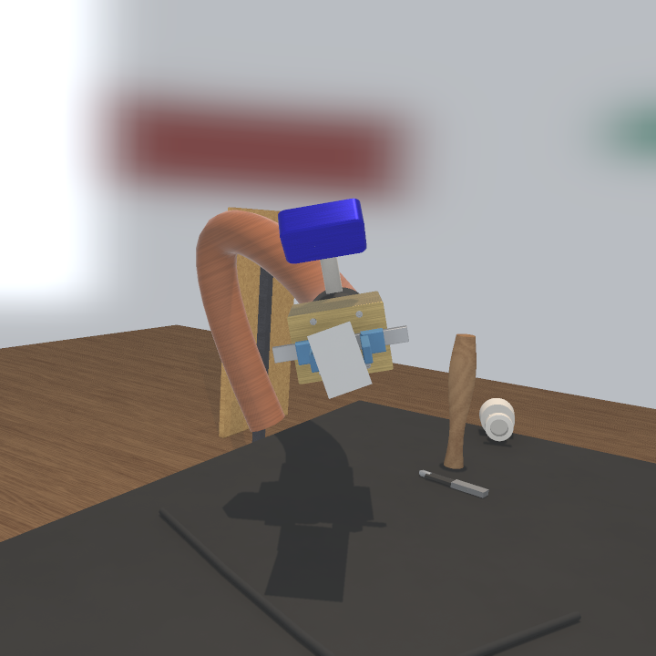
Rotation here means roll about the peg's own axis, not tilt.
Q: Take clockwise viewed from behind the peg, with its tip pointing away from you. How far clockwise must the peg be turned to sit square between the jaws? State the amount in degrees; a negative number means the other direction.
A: -10
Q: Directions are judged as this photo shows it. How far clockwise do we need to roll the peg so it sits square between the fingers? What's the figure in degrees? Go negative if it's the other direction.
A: 10
